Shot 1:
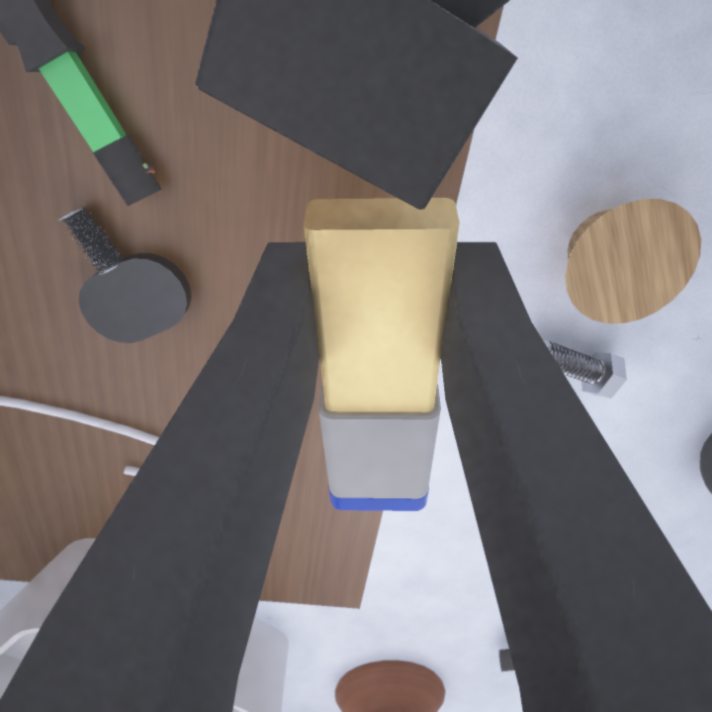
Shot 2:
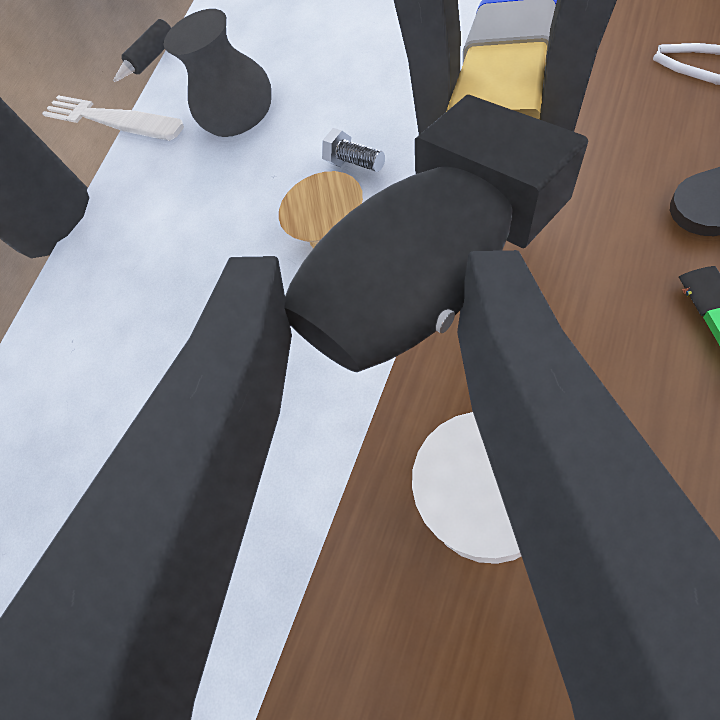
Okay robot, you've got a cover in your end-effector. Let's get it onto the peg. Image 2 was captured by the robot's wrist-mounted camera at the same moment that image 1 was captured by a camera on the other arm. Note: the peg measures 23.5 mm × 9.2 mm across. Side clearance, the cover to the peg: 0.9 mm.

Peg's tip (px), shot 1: (381, 213)
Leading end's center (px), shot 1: (324, 135)
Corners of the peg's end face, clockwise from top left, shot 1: (308, 199), (454, 197), (461, 228), (302, 230)
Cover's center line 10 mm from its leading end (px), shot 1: (357, 59)
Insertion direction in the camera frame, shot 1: [0.03, 0.69, 0.72]
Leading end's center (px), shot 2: (518, 146)
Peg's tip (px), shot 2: (490, 128)
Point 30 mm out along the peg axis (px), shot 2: (475, 193)
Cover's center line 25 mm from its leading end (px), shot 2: (454, 208)
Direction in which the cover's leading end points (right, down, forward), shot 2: [0.66, -0.68, 0.32]
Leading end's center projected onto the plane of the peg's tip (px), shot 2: (522, 121)
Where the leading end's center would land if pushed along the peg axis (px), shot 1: (330, 219)

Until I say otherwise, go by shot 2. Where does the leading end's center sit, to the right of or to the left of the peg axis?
Right

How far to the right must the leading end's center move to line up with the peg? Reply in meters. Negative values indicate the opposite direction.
-0.0075

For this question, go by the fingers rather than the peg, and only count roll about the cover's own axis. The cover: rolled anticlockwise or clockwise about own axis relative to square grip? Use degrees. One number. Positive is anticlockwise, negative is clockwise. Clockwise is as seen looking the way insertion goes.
7

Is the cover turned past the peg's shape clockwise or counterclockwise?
clockwise

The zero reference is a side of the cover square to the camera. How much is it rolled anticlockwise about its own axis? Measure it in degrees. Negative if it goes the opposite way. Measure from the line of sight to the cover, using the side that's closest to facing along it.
32

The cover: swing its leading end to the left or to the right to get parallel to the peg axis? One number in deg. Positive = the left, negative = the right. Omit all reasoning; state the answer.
27

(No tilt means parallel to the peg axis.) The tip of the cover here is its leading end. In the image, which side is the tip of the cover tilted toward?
Right

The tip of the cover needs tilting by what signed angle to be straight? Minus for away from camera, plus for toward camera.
-10°

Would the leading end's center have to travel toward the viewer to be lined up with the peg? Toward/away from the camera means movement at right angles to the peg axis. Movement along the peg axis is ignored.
No

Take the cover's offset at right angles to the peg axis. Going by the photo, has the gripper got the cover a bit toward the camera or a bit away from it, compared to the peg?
A bit toward the camera, 2.4 mm.

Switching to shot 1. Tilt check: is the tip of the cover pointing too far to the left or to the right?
left

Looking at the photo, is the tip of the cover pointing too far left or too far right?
It's pointing too far left.
